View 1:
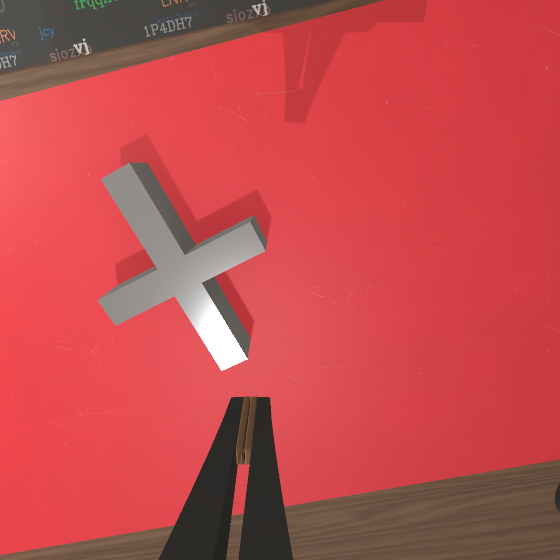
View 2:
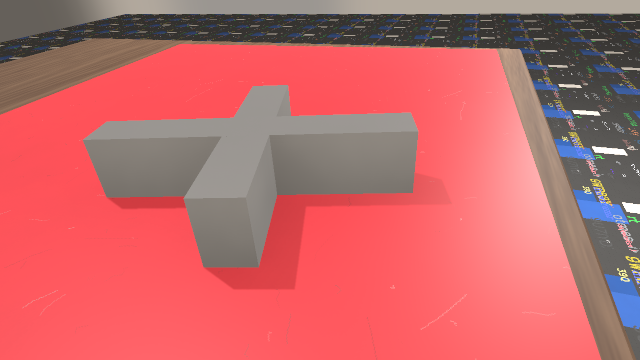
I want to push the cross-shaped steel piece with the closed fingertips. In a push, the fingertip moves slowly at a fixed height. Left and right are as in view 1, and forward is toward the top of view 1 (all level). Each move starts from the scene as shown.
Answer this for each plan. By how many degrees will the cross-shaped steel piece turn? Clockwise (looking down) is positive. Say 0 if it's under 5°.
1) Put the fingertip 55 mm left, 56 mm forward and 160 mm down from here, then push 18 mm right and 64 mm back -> 25
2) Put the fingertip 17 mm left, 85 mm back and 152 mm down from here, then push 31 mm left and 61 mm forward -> 0
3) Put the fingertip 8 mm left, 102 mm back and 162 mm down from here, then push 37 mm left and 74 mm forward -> 0
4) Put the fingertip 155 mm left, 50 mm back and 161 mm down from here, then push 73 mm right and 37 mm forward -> 0
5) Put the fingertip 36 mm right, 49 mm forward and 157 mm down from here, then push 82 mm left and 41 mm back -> 0
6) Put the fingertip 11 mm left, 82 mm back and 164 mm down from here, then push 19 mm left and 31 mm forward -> 0
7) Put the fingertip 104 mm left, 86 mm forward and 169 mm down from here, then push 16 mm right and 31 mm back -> 0
